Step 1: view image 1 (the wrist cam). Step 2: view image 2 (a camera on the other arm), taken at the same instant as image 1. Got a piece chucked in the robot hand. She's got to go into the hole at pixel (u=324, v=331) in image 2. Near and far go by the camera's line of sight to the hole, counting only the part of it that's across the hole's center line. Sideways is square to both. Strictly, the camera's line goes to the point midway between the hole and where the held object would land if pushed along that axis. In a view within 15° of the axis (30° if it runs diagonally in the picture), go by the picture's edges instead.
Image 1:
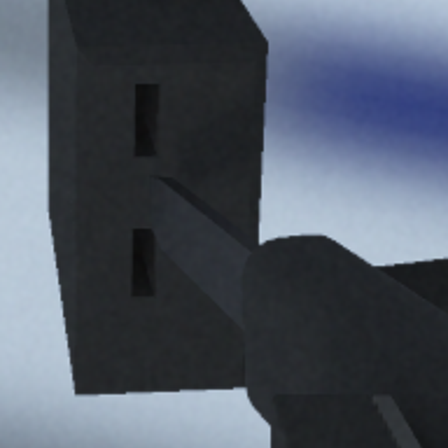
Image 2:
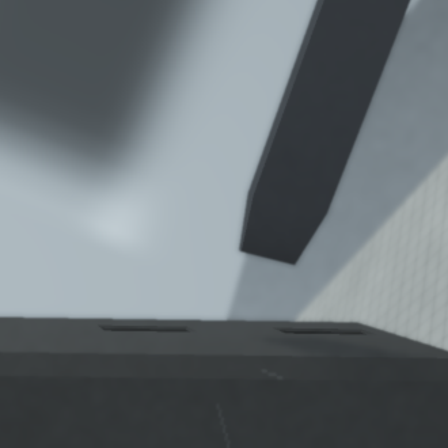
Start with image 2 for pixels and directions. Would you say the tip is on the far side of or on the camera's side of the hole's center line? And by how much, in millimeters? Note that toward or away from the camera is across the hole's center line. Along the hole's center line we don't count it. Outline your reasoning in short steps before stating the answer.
Image 2: tip at (266, 258), hole at (324, 331)
Image 1: tip at (153, 202), hole at (146, 121)
Let g be the gap along the axis, d the offset away from image 2's camera, and s the offset to the right in image 2
s ≈ -8.3 mm
In image 2 it looks 9.5 mm out along the axis: 0.99 g + 0.16 d + 0.01 s = 9.5
In image 1 it looks -3.1 mm across the axis (right is positive): -0.71 d + 0.7 s = -3.1
Solving: g = 10.3 mm, d = -3.8 mm
Final answer: 3.8 mm to the camera's side

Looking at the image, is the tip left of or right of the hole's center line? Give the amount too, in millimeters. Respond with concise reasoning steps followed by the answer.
Tip at (266, 258), hole at (324, 331)
Gap along the axis ≈ 10.3 mm
Pushed straight in, it lands at (260, 330)
Its miss has a component of 63.9 px left
Scale that way ≈ 7.67 px/mm
Offset = 63.9 / 7.67 = 8.3 mm
Final answer: 8.3 mm left

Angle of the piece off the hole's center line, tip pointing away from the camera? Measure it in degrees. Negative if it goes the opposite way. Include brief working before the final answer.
If it were straight, the piece would be seen about 85° from end-on
It's seen about 84° from end-on
Its back end leans 85 - 84 = 1° towards the camera, so its tip points away from the camera
Final answer: 1

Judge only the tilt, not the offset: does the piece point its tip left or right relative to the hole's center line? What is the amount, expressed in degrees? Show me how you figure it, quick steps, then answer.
Tip at (266, 258)
30 mm back along its center line: (348, 40)
If it were straight, that would be at (285, 36)
The difference has a component of 63.4 px right
At about 8.34 px/mm, that's 63.4 / 8.34 = 7.6 mm
Its back end leans asin(7.6 / 30) = 15° that way, so its tip points left
Final answer: 15 degrees left
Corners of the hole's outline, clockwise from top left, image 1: (136, 85), (159, 84), (157, 156), (134, 157)
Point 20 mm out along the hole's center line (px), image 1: (165, 175)
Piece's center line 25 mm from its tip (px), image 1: (202, 244)
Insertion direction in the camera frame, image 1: [-0.07, -0.30, 0.95]
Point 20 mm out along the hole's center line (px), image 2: (338, 189)
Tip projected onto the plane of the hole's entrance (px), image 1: (144, 173)

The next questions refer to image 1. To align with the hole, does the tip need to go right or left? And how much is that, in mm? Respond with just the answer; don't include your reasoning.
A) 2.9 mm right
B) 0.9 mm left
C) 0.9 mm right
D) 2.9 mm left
A

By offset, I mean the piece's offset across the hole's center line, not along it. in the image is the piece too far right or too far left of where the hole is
too far left

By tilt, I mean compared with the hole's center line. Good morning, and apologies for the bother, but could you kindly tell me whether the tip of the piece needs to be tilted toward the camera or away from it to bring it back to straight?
Toward
